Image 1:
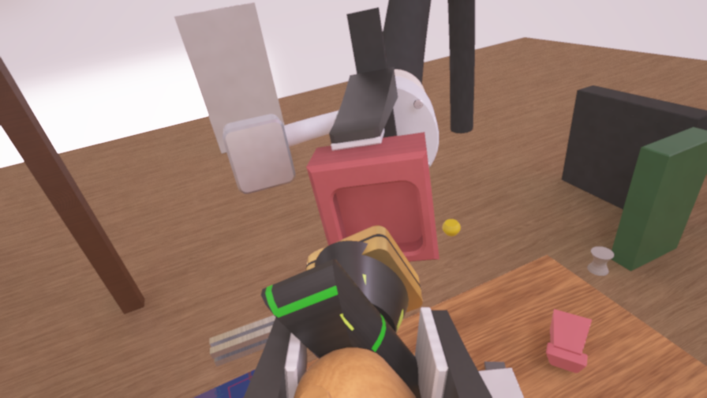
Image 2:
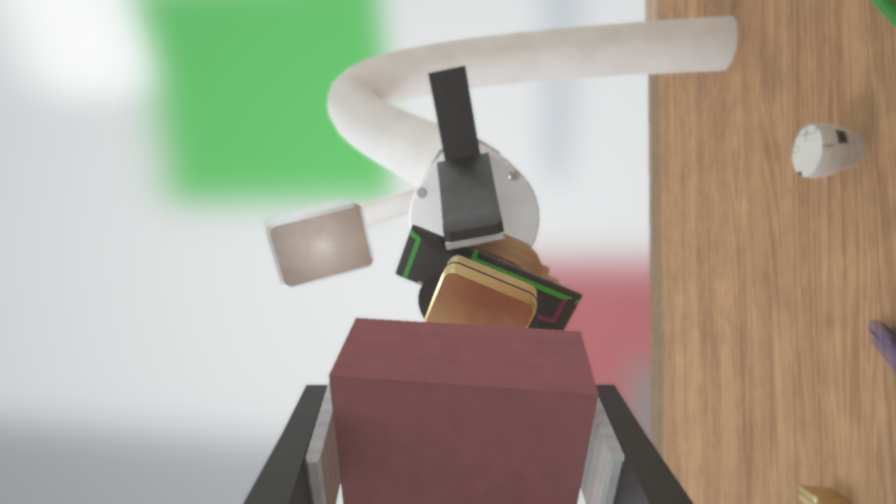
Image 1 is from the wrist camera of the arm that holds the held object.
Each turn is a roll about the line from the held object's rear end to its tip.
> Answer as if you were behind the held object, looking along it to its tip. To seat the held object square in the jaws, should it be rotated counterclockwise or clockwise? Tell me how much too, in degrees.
32 degrees clockwise
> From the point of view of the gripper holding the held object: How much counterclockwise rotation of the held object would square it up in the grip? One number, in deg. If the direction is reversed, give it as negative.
-32
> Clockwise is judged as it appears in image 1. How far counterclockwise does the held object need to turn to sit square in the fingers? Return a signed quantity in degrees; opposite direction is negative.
-32
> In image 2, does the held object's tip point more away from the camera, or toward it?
toward
